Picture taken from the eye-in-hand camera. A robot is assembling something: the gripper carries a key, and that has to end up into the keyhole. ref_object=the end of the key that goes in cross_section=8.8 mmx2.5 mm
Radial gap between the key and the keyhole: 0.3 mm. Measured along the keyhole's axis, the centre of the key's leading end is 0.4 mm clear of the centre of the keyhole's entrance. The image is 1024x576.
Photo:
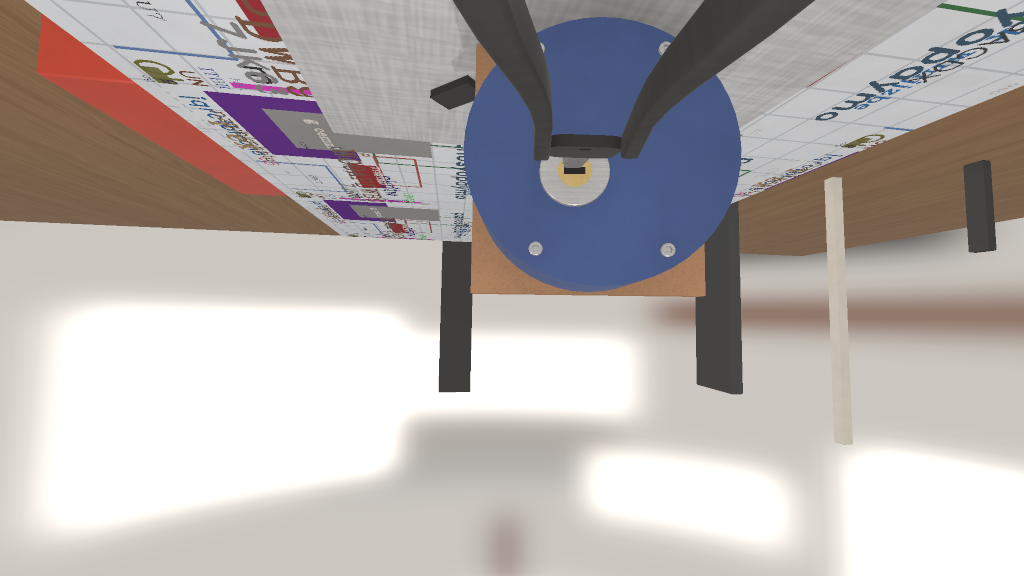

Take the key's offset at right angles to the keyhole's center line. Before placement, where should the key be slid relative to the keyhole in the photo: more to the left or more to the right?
It should be slid more to the right.
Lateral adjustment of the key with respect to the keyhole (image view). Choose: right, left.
Right
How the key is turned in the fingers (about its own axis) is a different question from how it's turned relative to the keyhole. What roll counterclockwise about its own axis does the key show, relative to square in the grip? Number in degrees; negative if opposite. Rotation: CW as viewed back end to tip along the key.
-3
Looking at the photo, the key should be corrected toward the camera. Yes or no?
Yes
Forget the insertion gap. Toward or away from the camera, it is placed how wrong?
Too far away from the camera
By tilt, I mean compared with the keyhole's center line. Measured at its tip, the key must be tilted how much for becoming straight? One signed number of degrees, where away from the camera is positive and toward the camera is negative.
-14°
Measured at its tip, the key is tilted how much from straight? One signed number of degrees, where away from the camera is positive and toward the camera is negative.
+14°
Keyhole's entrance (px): (574, 170)
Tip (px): (570, 165)
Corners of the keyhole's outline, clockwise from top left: (564, 166), (585, 167), (585, 173), (564, 173)
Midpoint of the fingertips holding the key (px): (584, 151)
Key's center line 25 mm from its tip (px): (576, 156)
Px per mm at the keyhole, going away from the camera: 2.2
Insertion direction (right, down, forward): [0.03, 0.07, 1.00]
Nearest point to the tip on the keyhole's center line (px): (574, 170)
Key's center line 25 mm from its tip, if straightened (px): (577, 140)
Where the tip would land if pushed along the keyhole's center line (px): (569, 165)
